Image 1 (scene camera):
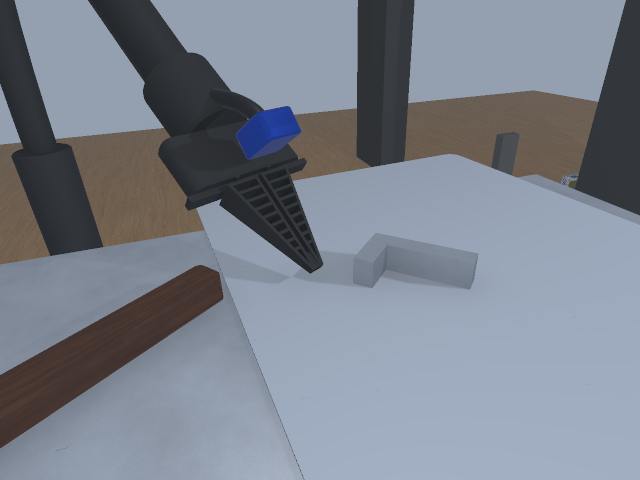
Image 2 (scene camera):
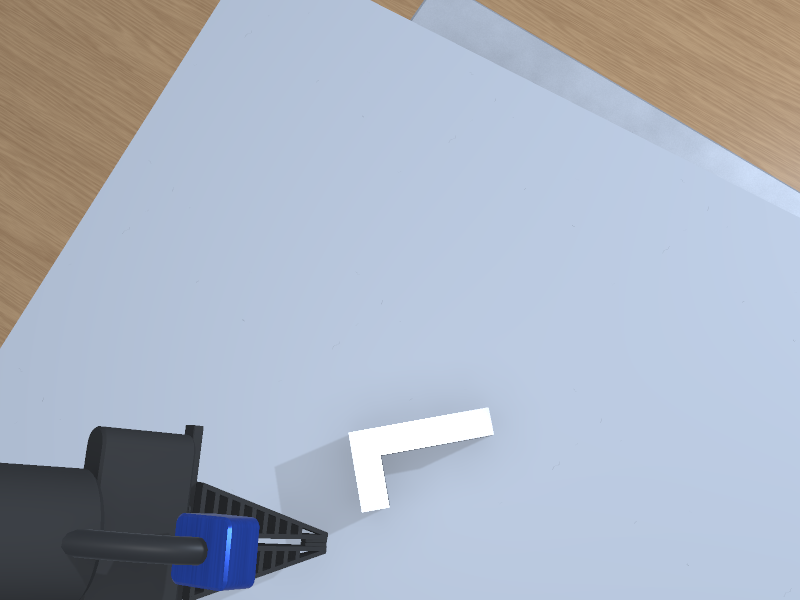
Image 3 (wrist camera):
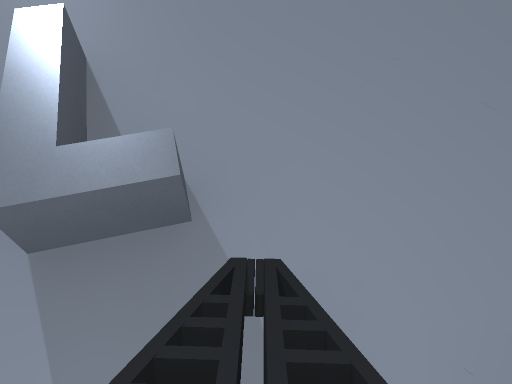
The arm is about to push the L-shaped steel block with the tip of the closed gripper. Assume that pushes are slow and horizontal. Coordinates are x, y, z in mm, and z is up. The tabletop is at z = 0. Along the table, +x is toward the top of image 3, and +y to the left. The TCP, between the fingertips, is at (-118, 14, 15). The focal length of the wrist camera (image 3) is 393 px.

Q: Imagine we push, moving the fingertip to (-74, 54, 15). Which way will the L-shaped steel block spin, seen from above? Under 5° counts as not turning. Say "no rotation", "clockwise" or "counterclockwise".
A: counterclockwise

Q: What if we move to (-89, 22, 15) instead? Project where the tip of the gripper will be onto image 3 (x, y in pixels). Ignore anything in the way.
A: (229, 178)

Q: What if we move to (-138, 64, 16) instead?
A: (34, 352)

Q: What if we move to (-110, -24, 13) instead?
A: (393, 248)

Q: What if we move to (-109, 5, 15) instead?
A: (289, 238)

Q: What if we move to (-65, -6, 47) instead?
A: (333, 37)

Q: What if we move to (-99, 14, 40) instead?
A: (256, 152)
